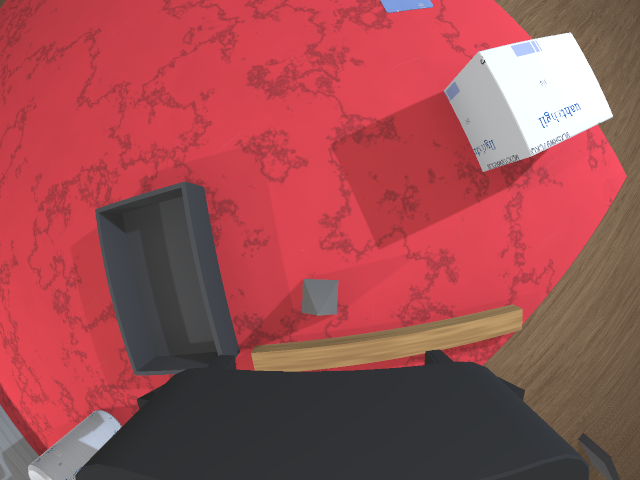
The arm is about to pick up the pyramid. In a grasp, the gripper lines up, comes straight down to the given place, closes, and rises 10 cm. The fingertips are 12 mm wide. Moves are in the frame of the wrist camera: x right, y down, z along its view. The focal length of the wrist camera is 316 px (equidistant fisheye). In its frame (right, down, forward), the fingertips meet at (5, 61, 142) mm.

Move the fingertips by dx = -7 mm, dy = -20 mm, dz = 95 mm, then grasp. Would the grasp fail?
No

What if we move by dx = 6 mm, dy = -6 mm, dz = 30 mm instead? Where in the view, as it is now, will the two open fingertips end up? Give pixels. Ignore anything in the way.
(259, 337) and (419, 332)

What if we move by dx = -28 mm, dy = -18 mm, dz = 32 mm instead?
(203, 313) and (361, 313)
